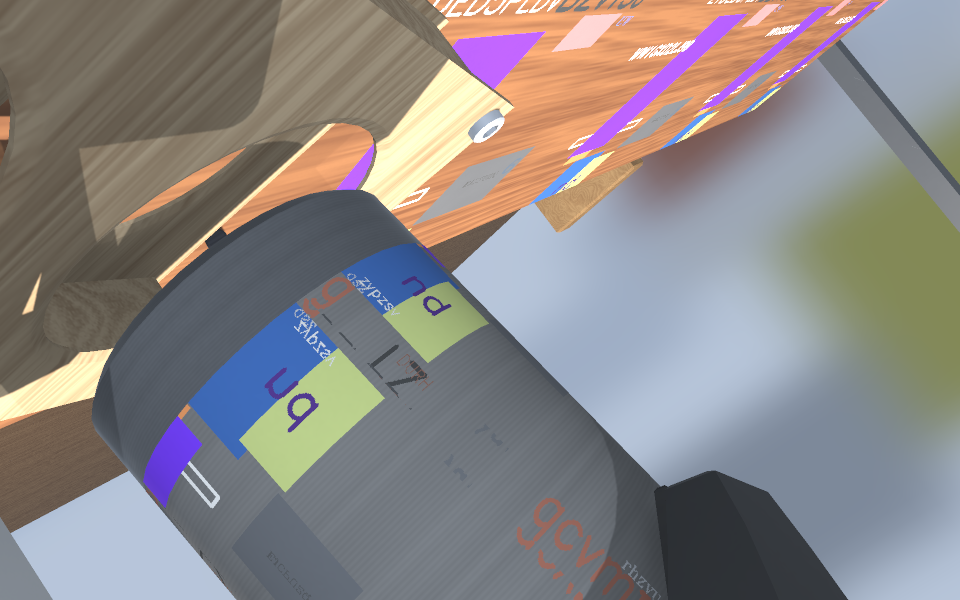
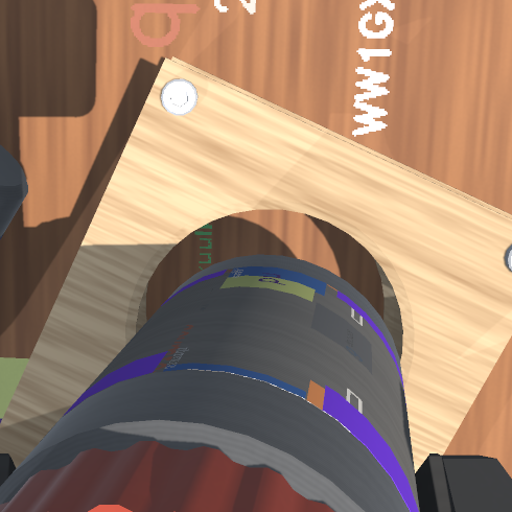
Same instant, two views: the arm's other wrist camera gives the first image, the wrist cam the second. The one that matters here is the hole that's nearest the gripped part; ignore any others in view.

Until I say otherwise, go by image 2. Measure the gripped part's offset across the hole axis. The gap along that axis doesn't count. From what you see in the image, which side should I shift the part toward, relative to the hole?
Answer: The right

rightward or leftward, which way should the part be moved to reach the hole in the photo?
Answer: rightward

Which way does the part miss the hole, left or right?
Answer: left

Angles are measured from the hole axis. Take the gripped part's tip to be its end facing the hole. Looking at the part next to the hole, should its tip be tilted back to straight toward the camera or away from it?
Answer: Its tip should be tilted back toward the camera.

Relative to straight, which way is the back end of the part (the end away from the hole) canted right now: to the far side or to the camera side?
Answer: Camera side

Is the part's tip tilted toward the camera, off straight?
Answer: No.

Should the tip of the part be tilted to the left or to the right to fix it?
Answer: The tip should be tilted to the left.

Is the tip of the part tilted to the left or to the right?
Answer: The tip is tilted to the right.

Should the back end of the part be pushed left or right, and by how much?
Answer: Right, 8.5°

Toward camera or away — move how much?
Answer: 4.0 mm toward the camera.
